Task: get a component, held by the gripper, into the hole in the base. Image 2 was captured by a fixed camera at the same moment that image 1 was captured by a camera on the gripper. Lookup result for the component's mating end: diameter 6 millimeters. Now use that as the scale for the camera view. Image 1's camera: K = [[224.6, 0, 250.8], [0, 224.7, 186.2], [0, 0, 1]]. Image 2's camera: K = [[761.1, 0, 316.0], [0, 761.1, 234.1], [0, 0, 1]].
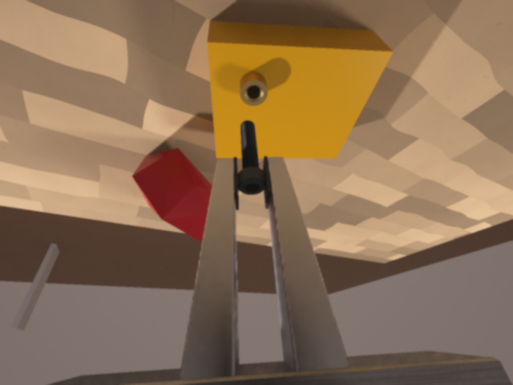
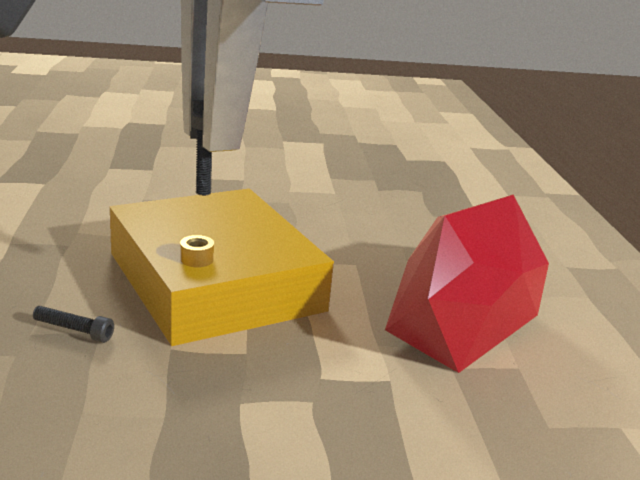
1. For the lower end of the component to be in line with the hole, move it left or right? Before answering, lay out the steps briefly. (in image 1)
Leading end at (247, 125), hole at (253, 93)
Gap along the axis ≈ 22.4 mm
Pushed straight in, it lands at (245, 94)
Its miss has a component of 8.9 px left
Scale that way ≈ 2.17 px/mm
Offset = 8.9 / 2.17 = 4.1 mm
Final answer: Right
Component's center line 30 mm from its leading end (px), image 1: (252, 185)
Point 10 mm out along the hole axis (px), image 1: (255, 106)
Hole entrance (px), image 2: (197, 242)
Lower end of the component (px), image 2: (203, 193)
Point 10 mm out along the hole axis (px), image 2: (197, 219)
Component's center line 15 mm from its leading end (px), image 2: (204, 155)
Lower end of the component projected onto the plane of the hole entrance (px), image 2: (202, 246)
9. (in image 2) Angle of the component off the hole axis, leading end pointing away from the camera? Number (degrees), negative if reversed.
0
